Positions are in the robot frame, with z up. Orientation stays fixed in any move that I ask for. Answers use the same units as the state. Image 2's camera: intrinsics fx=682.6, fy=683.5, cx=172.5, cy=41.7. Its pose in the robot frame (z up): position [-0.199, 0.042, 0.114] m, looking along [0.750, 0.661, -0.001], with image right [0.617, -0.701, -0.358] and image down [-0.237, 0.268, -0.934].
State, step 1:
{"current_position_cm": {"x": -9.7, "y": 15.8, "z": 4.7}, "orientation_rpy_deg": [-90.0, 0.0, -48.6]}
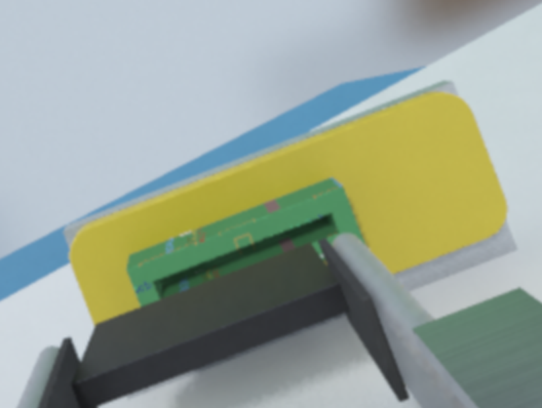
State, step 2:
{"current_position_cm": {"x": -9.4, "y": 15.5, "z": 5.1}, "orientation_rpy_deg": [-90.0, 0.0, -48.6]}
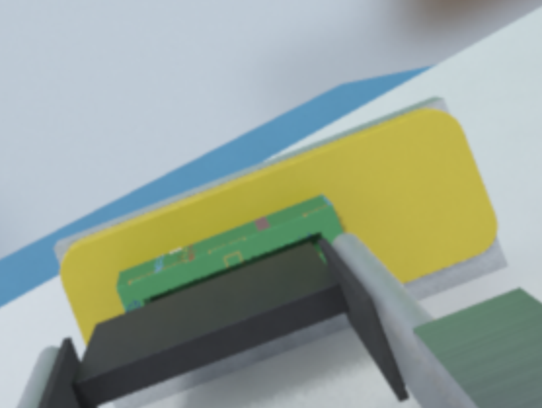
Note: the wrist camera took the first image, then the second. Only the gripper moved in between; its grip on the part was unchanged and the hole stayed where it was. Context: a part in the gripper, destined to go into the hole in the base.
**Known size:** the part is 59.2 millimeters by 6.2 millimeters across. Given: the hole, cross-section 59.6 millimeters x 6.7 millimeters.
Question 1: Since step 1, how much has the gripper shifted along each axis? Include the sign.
{"x": 0.3, "y": -0.3, "z": 0.4}

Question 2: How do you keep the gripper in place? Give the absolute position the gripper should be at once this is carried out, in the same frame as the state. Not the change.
{"x": -9.4, "y": 15.5, "z": 5.1}

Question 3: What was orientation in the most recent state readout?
[-90.0, 0.0, -48.6]
